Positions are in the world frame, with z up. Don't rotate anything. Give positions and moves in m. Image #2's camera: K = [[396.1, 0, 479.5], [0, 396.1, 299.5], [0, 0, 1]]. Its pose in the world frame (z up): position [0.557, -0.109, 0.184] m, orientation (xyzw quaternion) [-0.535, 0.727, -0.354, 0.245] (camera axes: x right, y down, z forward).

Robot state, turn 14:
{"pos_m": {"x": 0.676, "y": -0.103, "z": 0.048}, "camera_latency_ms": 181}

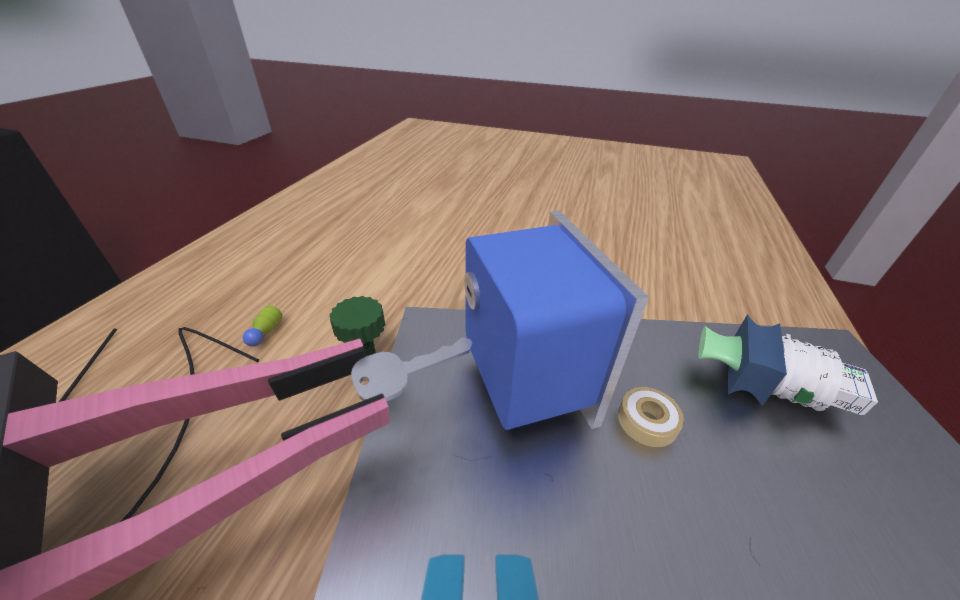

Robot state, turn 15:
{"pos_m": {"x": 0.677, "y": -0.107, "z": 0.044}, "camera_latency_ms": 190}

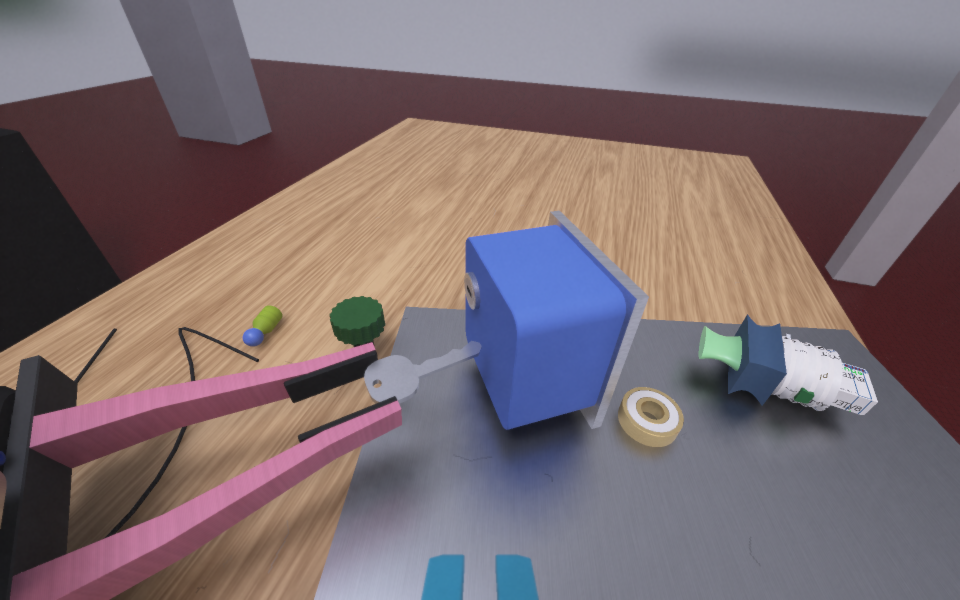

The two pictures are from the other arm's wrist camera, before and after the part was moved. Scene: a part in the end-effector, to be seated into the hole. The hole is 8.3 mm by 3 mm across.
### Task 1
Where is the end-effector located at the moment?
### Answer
{"x": 0.677, "y": -0.107, "z": 0.044}
